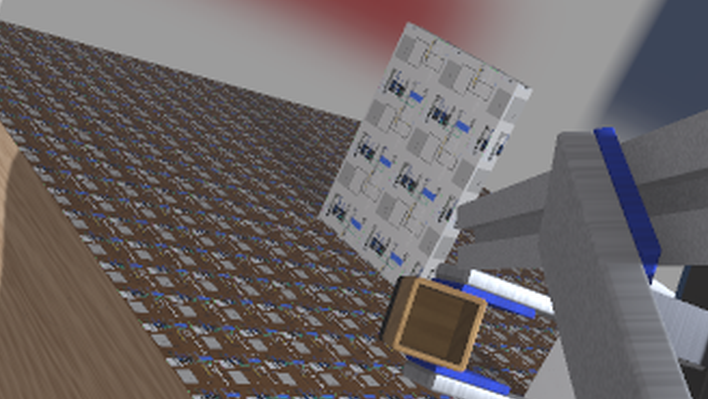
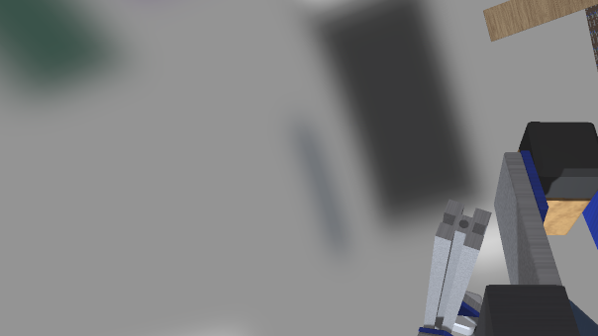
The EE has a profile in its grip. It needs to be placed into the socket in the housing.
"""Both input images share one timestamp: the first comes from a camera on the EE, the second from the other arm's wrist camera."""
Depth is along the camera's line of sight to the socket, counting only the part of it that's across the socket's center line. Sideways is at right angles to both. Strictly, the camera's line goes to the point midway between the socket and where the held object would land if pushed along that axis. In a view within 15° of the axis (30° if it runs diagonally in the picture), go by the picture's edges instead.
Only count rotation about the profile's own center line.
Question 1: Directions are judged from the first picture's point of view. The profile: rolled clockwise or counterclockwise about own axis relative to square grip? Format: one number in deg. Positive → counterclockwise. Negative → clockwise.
0
